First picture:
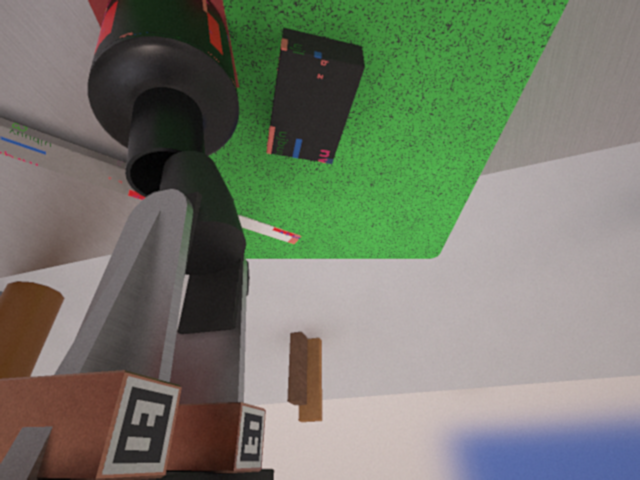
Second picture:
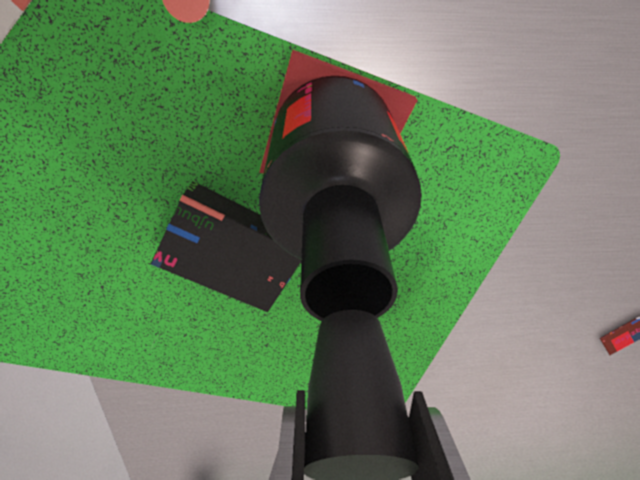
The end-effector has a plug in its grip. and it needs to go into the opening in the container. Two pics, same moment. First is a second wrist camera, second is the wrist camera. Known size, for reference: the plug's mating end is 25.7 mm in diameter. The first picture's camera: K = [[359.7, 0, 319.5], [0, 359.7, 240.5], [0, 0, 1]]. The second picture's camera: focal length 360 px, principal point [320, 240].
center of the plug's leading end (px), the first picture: [191, 171]
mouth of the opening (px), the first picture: [167, 177]
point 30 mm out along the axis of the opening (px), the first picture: [166, 237]
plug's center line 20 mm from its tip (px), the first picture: [197, 208]
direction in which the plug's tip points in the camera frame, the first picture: [-0.31, -0.76, 0.57]
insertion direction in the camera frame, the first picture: [-0.22, -0.79, 0.57]
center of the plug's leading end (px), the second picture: [349, 327]
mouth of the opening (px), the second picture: [348, 295]
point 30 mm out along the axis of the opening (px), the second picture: [358, 391]
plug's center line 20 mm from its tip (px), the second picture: [354, 391]
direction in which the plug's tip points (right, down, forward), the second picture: [0.00, -0.71, 0.71]
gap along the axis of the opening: 3 mm
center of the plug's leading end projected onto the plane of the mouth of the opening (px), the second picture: [349, 318]
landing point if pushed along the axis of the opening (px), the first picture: [190, 165]
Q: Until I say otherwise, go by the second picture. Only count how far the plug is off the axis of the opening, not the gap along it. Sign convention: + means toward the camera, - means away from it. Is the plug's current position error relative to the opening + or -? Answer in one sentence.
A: The error is -.
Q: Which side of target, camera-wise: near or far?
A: Far.
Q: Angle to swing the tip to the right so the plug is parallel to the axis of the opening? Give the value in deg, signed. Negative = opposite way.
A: -1
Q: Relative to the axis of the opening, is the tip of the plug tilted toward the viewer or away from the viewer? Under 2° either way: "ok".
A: toward
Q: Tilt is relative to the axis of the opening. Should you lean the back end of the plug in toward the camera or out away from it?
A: toward
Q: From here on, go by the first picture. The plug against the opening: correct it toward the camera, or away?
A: away
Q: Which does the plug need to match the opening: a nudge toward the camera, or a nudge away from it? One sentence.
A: It needs a nudge away from the camera.
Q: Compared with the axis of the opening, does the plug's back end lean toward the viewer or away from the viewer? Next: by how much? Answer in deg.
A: toward, 3°
